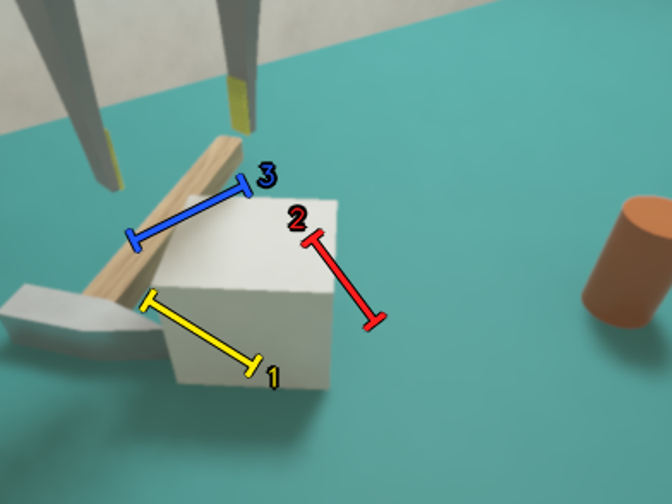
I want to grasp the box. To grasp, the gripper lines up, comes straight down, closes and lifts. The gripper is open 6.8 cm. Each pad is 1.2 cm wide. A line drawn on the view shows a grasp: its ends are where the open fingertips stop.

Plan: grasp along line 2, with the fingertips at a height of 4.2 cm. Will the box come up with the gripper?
No
